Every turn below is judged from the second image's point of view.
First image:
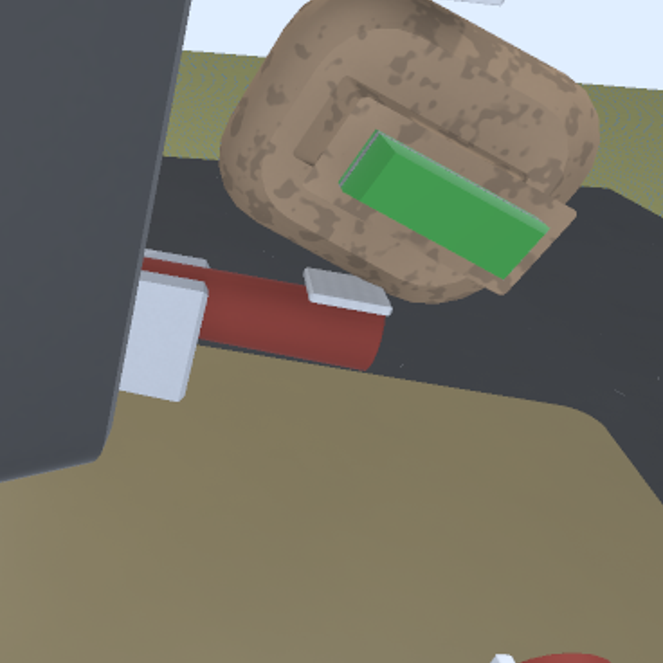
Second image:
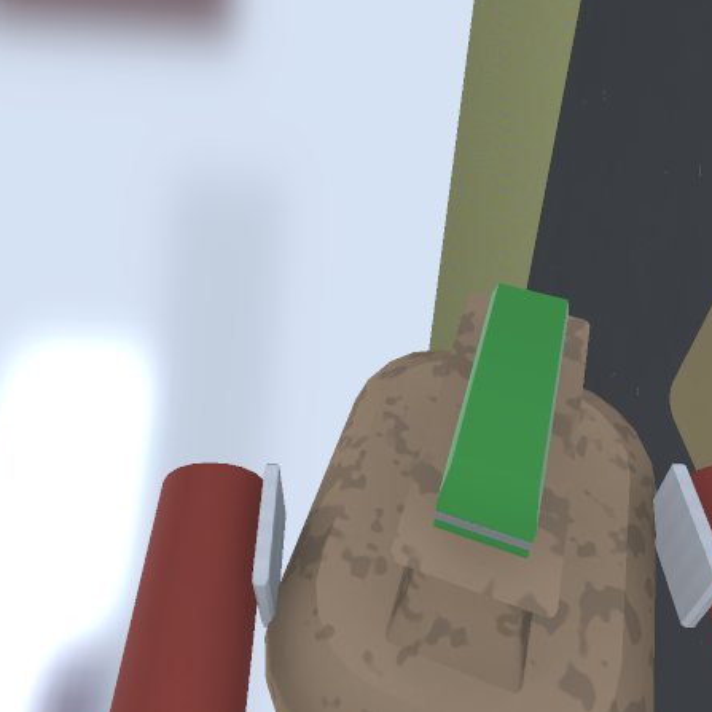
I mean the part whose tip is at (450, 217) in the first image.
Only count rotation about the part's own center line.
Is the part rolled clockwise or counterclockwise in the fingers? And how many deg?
clockwise, 19°
